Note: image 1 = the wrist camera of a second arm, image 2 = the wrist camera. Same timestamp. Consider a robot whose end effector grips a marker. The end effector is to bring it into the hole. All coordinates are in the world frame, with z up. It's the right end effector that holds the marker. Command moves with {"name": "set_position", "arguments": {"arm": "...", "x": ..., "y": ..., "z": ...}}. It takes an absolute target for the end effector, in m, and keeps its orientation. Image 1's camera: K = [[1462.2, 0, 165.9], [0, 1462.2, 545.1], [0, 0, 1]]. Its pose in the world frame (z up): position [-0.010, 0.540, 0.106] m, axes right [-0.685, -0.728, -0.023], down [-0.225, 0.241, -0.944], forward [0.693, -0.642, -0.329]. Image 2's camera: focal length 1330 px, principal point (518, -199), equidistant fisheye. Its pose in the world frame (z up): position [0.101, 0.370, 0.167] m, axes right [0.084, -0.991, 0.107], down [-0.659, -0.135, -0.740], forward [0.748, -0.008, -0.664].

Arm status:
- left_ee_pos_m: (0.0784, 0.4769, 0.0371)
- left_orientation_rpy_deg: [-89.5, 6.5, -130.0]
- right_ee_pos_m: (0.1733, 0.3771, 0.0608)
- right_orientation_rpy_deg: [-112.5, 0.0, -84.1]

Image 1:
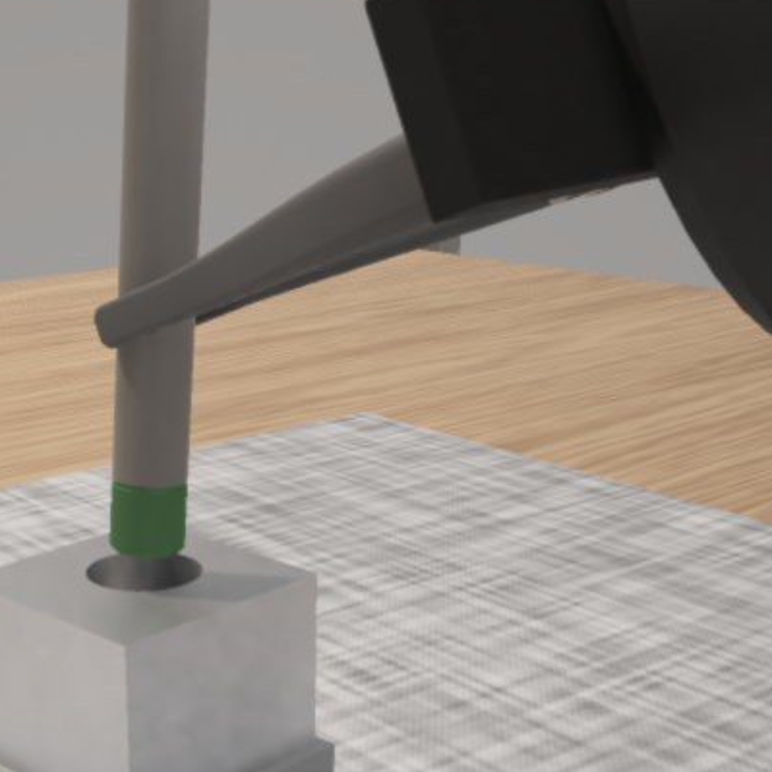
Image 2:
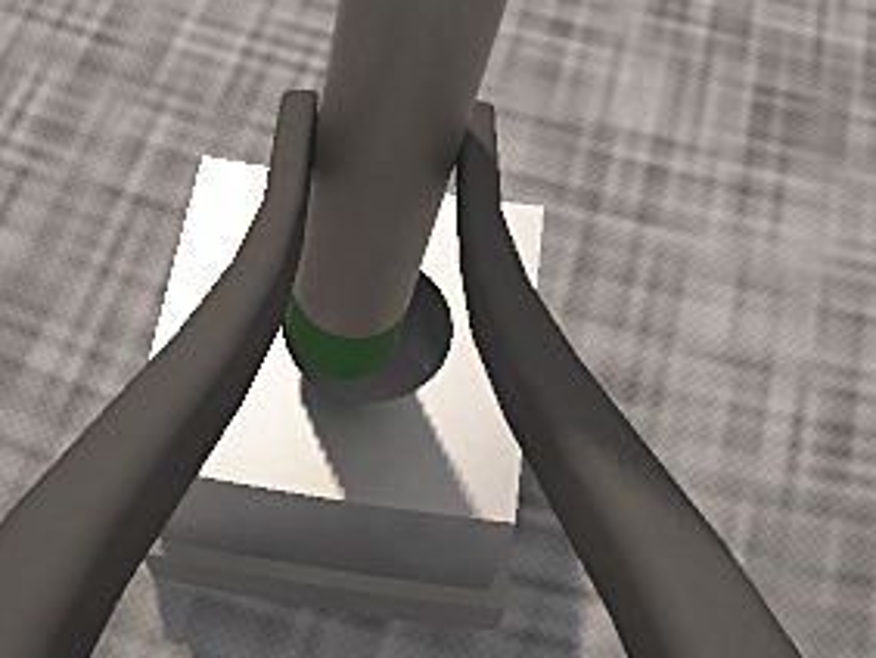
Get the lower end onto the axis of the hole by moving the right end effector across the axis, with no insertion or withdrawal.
{"name": "set_position", "arguments": {"arm": "right", "x": 0.1772, "y": 0.3744, "z": 0.0608}}

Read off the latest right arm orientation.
[-112.5, 0.0, -84.1]
